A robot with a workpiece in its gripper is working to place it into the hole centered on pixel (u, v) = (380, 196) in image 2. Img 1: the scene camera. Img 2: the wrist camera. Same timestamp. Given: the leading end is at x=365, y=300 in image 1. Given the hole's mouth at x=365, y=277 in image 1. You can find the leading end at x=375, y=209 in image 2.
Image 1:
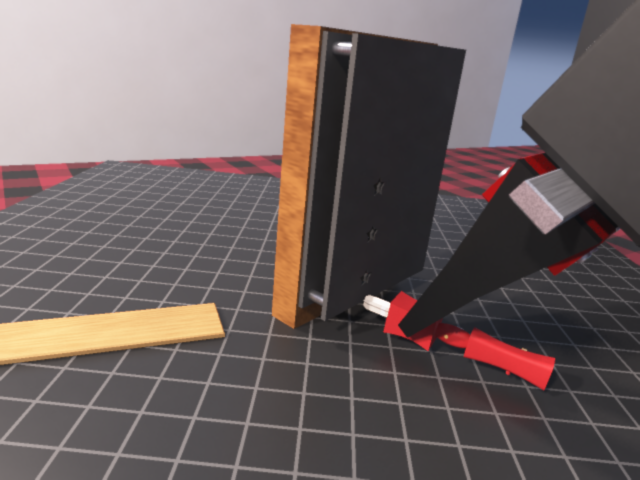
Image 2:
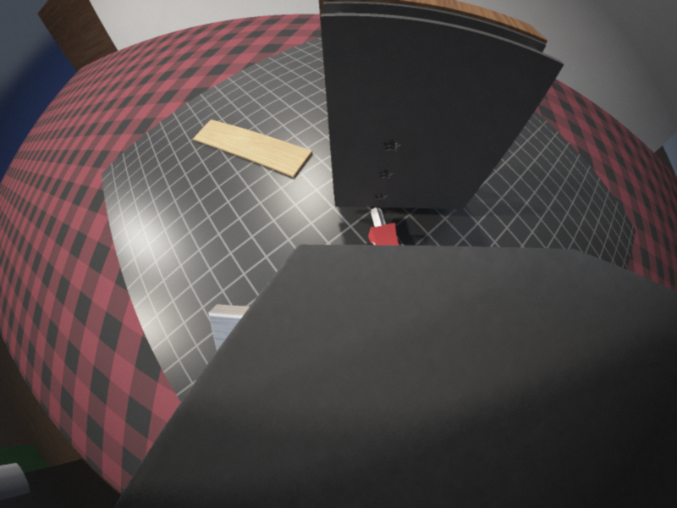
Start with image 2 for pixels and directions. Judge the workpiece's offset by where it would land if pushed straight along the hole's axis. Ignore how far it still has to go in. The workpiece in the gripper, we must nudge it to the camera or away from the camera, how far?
To the camera, 9.4 mm.
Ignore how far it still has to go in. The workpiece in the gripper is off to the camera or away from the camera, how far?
Away from the camera, 9.4 mm.
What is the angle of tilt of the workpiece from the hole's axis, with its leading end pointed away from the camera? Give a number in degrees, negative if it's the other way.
-5
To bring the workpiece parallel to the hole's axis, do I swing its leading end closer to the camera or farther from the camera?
farther
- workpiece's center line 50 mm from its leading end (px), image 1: x=470, y=342
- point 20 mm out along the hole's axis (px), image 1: x=401, y=294
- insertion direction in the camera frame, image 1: [-0.74, -0.32, 0.59]
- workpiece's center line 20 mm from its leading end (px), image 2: x=383, y=239
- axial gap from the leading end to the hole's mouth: 3.1 mm
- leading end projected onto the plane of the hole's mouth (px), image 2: x=375, y=204
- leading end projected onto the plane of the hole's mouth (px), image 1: x=360, y=297
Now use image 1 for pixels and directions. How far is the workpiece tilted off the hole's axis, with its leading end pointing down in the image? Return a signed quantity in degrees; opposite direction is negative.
4
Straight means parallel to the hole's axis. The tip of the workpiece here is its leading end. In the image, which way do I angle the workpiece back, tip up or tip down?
Tip up
